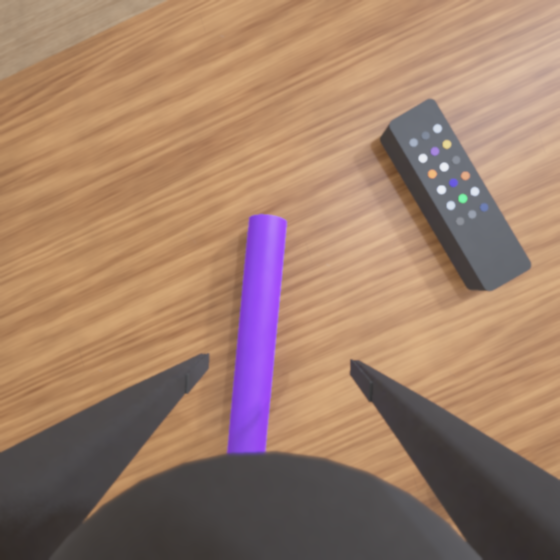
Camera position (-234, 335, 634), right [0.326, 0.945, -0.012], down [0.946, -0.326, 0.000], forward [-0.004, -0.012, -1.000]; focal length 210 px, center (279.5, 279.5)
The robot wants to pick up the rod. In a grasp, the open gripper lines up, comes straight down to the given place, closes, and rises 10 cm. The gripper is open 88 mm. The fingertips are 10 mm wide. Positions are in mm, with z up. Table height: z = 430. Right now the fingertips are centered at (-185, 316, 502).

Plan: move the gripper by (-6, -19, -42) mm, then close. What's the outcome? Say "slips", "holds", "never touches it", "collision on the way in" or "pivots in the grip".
slips

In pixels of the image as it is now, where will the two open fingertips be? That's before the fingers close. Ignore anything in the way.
(203, 342) and (309, 346)

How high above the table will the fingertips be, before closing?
31 mm

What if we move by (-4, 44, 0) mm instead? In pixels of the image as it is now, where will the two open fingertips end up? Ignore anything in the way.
(273, 332) and (414, 338)

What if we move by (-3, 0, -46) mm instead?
(227, 336) and (331, 341)

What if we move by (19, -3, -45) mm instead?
(232, 362) and (336, 367)

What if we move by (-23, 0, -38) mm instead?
(216, 316) and (325, 320)
